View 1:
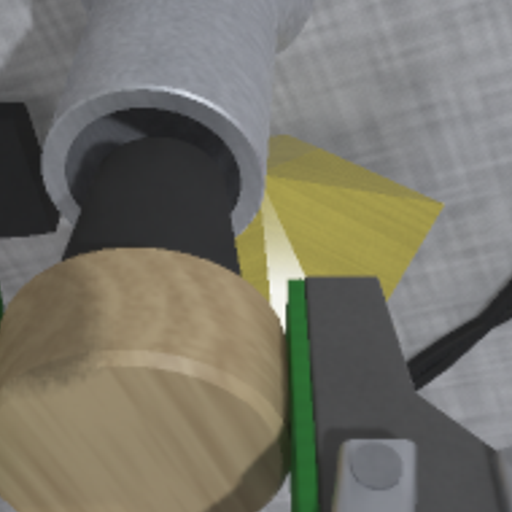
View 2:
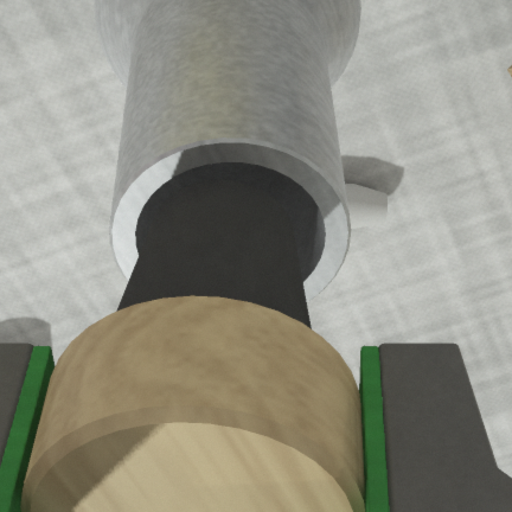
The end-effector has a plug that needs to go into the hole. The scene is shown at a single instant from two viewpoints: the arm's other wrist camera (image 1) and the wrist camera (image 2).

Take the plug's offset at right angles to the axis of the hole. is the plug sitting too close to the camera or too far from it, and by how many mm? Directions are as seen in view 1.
too far from the camera, 0.8 mm
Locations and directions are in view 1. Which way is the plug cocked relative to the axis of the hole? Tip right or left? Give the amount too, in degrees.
left, 4 degrees
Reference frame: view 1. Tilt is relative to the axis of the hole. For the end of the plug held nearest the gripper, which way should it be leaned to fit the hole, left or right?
left
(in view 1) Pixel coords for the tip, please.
(159, 189)
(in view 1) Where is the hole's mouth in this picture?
(152, 179)
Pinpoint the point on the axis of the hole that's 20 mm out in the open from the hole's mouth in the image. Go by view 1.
(129, 289)
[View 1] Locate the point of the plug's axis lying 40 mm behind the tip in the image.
(134, 446)
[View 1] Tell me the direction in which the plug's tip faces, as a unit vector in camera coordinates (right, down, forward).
[0.00, -0.60, 0.80]
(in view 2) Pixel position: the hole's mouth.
(231, 239)
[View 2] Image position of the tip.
(223, 236)
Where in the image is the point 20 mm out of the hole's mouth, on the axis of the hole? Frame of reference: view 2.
(232, 357)
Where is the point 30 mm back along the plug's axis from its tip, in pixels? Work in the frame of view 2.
(203, 428)
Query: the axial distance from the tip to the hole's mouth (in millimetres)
0.7 mm
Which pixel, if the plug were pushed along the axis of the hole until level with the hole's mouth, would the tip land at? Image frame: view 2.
(223, 233)
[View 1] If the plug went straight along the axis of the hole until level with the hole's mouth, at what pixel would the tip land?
(160, 185)
